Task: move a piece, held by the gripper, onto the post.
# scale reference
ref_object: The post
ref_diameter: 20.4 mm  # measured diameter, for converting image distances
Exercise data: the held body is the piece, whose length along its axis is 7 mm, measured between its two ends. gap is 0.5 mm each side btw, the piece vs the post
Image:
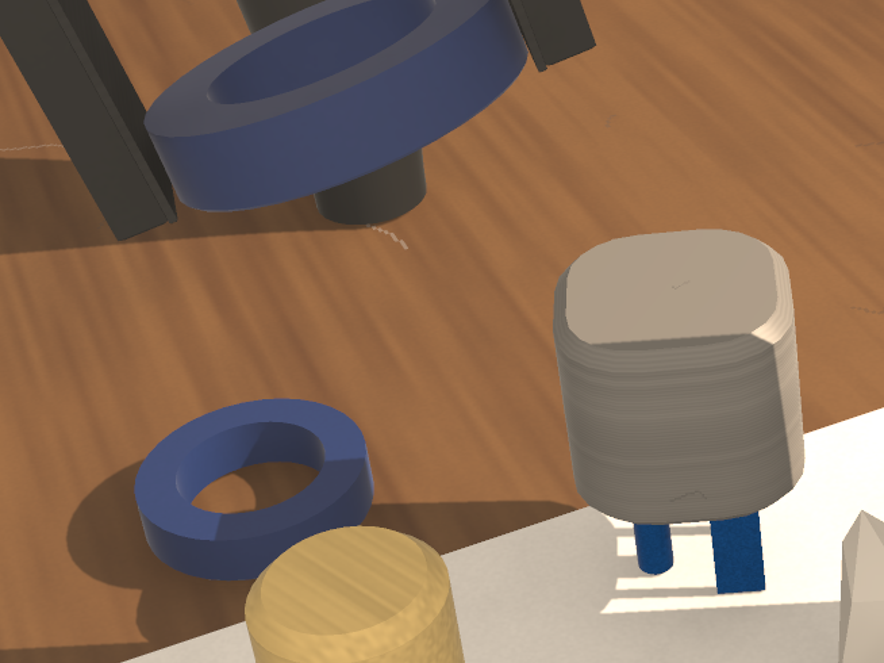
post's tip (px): (343, 578)
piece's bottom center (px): (352, 121)
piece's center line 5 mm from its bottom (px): (330, 70)
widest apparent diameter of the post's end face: 168 px
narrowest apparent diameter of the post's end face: 104 px
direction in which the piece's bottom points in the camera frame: [0.36, 0.87, 0.33]
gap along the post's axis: 48.1 mm
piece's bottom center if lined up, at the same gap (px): (251, 147)
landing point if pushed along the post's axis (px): (433, 551)

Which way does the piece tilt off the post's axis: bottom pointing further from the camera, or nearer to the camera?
nearer

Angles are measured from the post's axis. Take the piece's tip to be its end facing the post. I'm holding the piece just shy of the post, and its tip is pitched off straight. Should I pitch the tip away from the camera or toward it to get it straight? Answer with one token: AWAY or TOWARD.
AWAY

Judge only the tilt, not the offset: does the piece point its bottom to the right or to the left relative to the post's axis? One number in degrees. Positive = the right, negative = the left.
12

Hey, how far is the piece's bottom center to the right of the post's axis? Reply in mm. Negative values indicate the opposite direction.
9.1

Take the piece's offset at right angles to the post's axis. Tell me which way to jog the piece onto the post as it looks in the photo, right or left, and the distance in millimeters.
Left, 9.1 millimeters

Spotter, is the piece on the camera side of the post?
No

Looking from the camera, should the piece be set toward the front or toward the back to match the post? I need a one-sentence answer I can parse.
It should be set toward the front.
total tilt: 16°
